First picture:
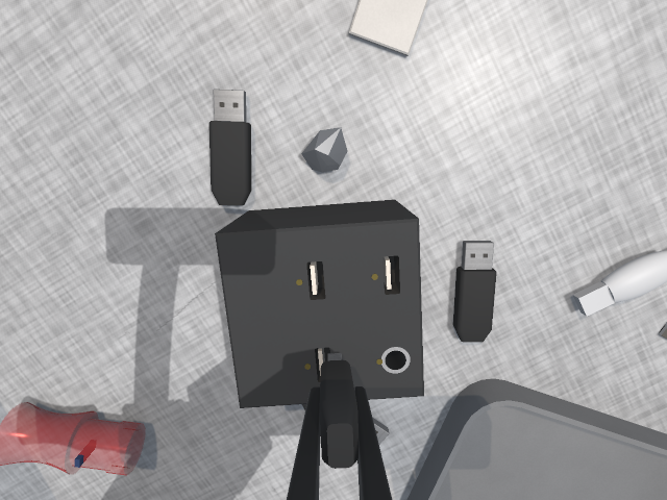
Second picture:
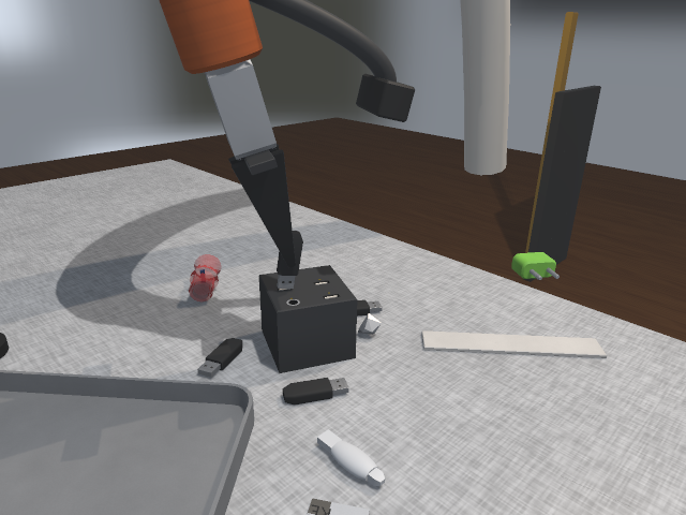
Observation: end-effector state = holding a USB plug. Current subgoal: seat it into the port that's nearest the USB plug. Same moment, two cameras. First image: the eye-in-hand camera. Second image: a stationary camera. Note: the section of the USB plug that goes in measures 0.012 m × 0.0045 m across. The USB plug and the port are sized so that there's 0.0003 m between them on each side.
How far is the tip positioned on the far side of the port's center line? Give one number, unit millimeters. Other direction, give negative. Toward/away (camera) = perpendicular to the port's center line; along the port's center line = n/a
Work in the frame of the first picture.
0.6
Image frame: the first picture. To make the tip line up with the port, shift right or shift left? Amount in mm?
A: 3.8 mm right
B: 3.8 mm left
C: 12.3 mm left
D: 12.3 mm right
B
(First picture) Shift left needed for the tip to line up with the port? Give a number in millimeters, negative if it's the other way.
3.8
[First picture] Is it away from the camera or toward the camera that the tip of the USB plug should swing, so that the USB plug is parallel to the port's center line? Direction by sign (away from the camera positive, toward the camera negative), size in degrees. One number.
-9
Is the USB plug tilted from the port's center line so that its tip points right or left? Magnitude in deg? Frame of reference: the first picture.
Left, 1°
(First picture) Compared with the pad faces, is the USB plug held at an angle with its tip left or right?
Left
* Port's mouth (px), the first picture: x=323, y=365
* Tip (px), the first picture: x=335, y=371
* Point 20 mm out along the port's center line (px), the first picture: x=321, y=399
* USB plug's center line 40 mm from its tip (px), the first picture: x=339, y=433
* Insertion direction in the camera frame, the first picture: [0.00, -0.23, 0.97]
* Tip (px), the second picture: x=285, y=287
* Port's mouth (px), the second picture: x=285, y=288
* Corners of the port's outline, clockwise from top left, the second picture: x=276, y=287, x=292, y=285, x=294, y=288, x=278, y=290
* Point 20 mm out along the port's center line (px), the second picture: x=284, y=264
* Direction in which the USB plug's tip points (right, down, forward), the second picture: [-0.17, 0.91, 0.38]
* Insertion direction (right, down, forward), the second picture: [-0.01, 0.91, 0.41]
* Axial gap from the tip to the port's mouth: 2.7 mm
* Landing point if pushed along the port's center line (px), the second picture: x=285, y=290
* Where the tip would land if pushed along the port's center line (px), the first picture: x=335, y=367
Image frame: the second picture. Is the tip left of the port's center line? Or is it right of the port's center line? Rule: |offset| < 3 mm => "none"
none
